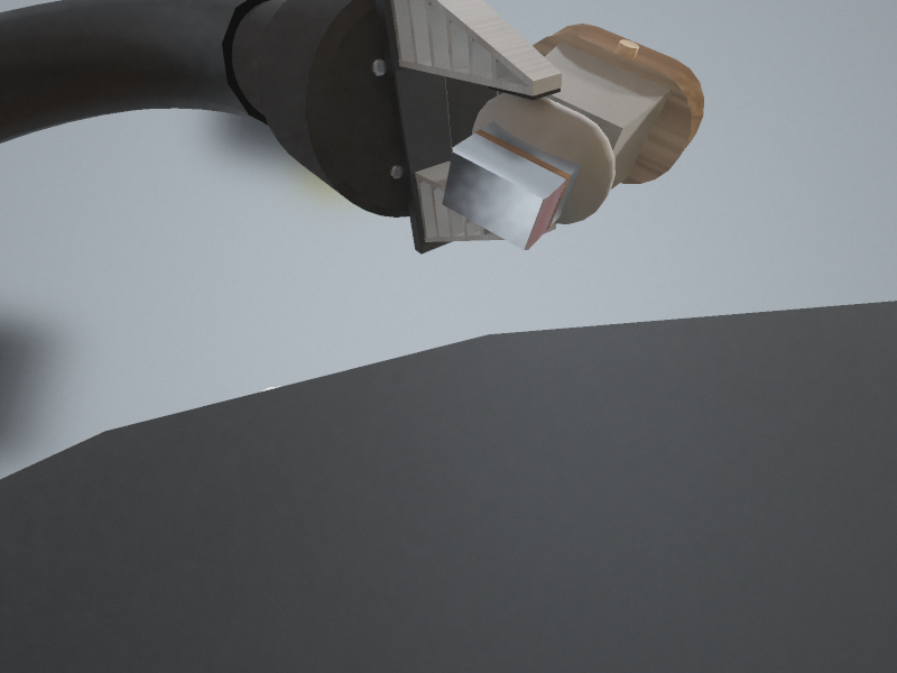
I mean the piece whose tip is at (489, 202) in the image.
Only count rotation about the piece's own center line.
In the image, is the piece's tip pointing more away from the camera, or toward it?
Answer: toward
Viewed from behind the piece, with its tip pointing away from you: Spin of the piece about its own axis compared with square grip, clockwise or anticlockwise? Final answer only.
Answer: anticlockwise
